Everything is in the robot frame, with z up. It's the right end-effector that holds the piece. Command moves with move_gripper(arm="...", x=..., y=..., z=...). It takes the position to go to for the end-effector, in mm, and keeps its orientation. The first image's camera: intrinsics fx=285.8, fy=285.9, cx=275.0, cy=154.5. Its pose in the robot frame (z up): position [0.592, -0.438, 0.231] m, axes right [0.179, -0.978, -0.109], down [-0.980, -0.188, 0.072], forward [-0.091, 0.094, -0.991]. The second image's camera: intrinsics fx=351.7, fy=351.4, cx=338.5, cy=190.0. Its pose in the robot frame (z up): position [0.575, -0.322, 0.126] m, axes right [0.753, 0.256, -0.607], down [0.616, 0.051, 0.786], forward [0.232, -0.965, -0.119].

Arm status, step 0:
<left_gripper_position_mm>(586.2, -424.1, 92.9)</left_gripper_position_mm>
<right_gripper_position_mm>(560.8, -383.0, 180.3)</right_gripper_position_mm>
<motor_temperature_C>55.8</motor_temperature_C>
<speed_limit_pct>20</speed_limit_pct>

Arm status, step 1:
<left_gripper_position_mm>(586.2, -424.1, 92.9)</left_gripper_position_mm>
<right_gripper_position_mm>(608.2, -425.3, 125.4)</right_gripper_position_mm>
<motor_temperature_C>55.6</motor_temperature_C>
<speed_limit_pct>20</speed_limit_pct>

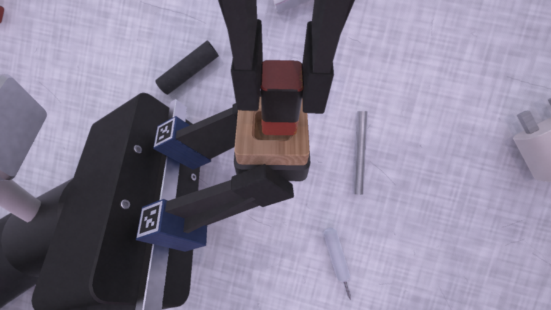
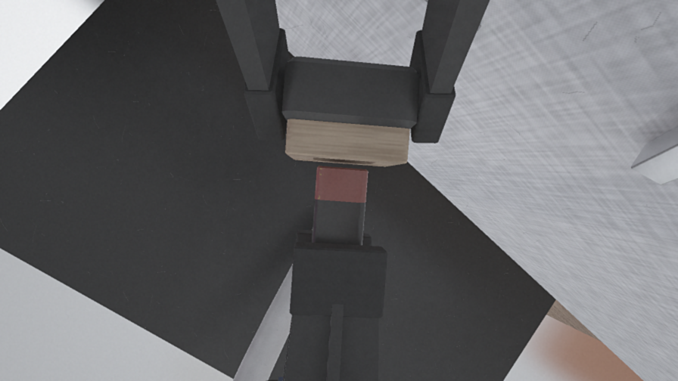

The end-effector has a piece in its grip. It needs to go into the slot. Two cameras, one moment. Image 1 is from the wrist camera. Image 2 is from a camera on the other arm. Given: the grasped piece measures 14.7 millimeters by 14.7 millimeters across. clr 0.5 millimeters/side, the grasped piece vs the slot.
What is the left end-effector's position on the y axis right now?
-424.1 mm
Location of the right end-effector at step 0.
(560.8, -383.0, 180.3)
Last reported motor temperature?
55.6 C
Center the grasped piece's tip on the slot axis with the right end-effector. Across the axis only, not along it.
move_gripper(arm="right", x=607.8, y=-422.4, z=125.7)
